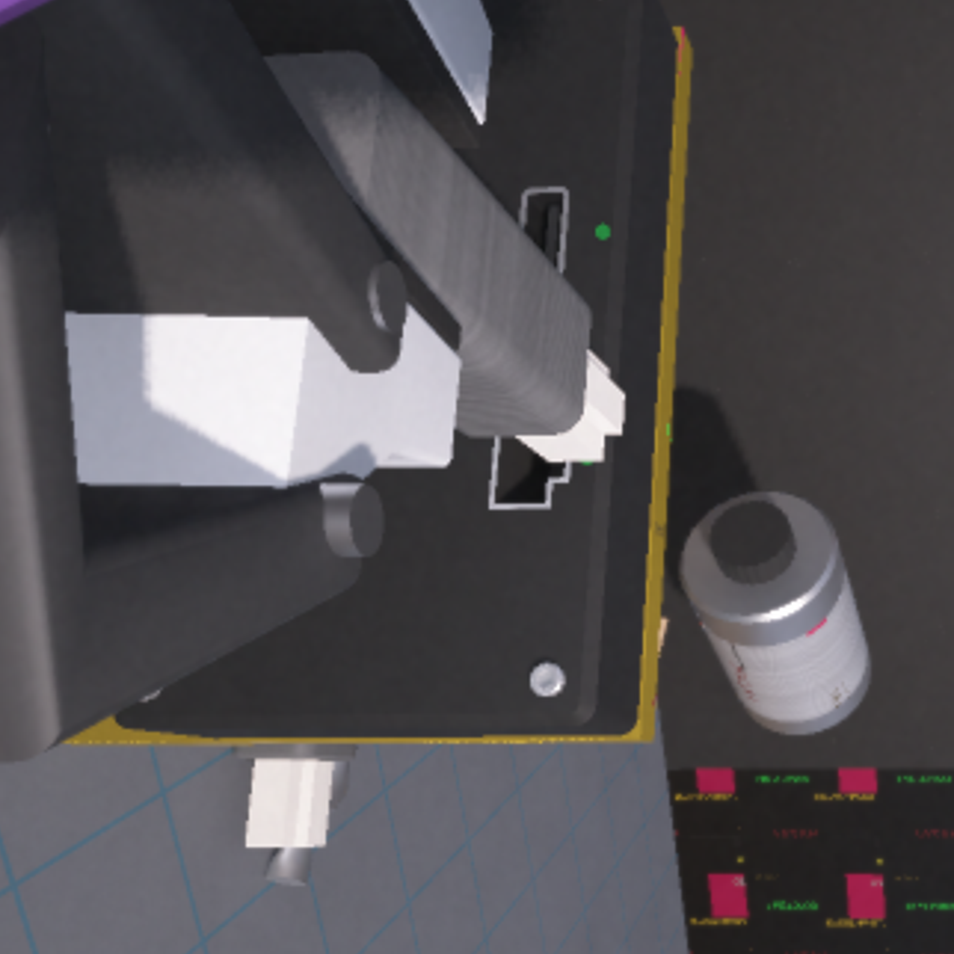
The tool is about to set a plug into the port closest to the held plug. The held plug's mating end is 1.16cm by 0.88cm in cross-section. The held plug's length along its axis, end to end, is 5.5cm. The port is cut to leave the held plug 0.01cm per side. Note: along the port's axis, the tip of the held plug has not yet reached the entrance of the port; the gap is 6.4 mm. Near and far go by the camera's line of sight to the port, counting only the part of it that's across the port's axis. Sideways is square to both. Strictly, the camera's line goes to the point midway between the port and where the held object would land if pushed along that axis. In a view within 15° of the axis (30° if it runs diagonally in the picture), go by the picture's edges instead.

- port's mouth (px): (523, 459)

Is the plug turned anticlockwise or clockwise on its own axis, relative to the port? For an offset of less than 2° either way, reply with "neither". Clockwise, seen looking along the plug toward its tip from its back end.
neither
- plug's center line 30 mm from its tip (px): (453, 303)
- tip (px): (580, 416)
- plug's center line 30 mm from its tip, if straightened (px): (453, 303)

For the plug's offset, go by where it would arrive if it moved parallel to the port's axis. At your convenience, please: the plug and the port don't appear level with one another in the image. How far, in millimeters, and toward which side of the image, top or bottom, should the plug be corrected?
Toward the bottom, 8.5 mm

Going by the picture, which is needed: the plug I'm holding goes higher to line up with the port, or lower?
lower
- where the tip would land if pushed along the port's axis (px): (600, 434)

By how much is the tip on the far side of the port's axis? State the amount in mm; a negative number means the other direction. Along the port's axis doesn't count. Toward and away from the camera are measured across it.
-5.9

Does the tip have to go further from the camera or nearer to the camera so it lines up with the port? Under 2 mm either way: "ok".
further
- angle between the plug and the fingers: 8°
